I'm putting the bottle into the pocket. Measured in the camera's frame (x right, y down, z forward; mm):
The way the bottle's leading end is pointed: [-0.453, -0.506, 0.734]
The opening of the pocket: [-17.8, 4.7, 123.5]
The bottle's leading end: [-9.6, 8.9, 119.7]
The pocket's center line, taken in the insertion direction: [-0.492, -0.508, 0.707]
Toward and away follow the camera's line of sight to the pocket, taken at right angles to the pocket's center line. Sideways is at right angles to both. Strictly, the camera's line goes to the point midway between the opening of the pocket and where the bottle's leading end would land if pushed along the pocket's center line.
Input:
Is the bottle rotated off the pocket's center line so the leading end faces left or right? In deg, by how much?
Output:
1.9 deg right

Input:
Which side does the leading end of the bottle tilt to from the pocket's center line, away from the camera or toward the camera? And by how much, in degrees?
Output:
1.9 deg away

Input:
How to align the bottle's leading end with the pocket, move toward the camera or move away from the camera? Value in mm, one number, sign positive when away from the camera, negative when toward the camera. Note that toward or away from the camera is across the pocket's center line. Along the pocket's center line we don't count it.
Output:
-2.9

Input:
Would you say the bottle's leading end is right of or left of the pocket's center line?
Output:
right
